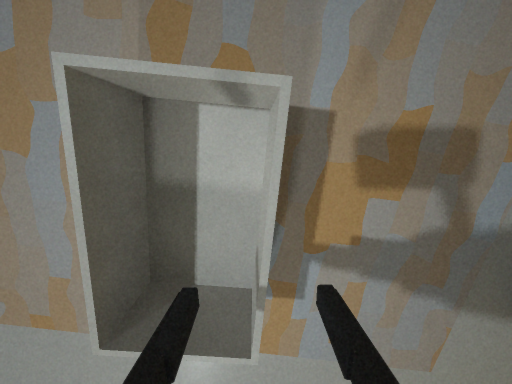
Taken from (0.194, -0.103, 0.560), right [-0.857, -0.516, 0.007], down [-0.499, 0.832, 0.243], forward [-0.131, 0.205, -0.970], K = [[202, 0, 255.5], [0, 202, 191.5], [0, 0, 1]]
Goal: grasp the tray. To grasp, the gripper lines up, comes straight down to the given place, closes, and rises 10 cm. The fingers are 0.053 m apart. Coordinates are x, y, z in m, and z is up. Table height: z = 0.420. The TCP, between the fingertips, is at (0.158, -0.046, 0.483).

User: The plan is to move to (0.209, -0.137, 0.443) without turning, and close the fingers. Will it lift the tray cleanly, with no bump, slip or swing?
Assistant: No
